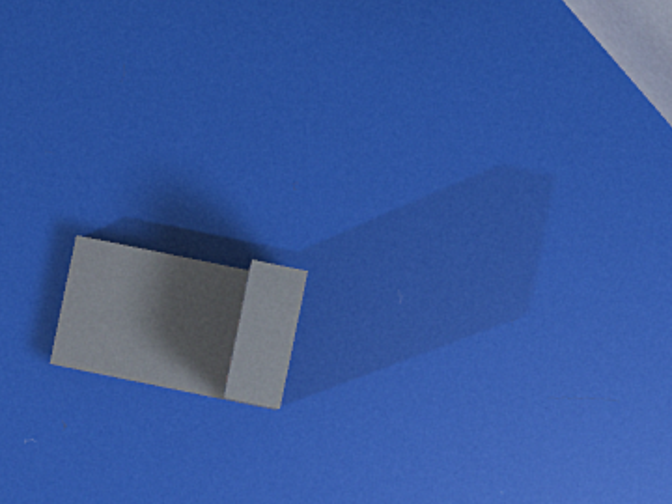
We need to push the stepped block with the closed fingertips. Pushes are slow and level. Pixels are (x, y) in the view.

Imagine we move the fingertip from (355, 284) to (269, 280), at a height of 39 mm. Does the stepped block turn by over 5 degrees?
Yes.
